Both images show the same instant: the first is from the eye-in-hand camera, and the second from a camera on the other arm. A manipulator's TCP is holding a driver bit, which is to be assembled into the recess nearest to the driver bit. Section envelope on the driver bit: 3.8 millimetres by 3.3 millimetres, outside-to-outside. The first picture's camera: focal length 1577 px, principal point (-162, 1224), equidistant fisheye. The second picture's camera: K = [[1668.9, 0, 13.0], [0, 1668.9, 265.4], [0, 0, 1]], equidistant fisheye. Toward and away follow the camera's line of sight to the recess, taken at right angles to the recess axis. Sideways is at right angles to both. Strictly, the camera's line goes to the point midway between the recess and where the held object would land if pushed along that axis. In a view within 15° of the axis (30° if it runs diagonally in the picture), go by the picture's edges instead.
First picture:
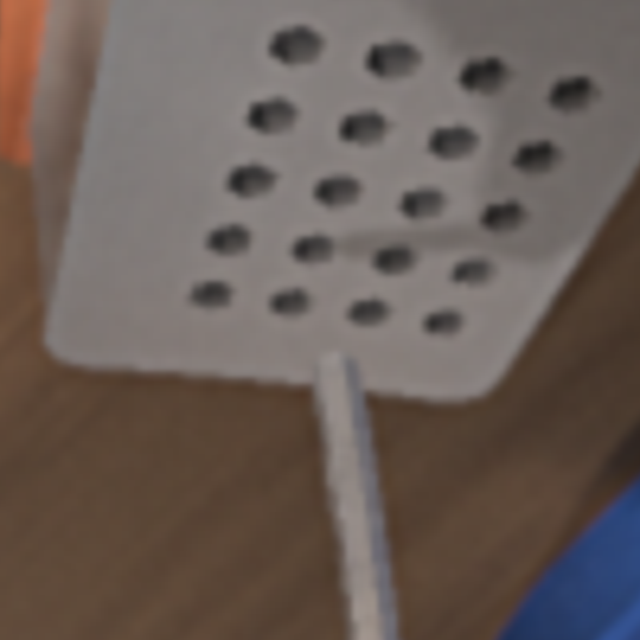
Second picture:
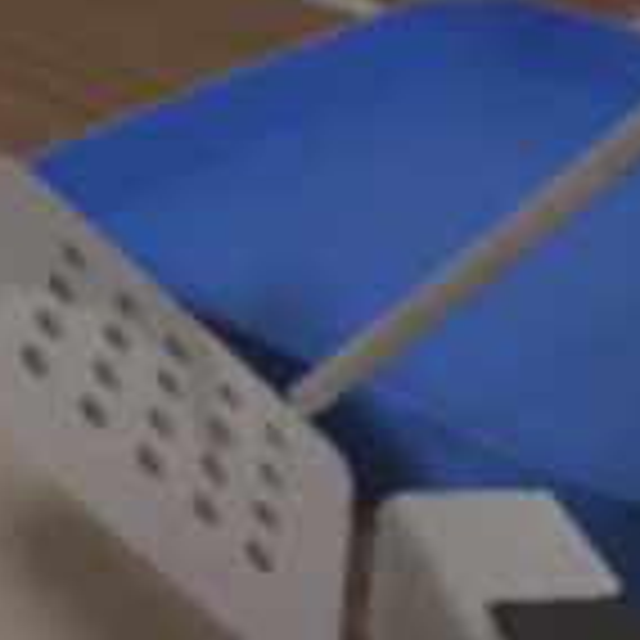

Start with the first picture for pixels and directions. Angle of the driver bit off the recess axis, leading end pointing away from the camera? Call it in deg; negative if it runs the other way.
0
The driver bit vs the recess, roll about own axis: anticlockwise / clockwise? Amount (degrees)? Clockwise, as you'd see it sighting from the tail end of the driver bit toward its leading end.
Hard to tell from this view: somewhere between 31° clockwise and 4° anticlockwise. I'd look again from closer, or from another side.
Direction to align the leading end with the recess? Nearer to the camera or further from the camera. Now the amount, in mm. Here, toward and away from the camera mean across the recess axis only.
0.0 mm
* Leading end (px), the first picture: (334, 364)
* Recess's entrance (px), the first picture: (314, 250)
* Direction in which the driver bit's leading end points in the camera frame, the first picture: [0.01, -1.00, 0.09]
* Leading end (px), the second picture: (299, 404)
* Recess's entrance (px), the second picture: (214, 469)
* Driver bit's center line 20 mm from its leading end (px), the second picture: (453, 283)
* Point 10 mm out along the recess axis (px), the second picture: (285, 414)
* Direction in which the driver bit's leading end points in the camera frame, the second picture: [-0.64, 0.59, 0.49]
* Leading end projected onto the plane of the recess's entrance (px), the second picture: (214, 469)
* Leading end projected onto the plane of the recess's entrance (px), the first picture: (314, 250)
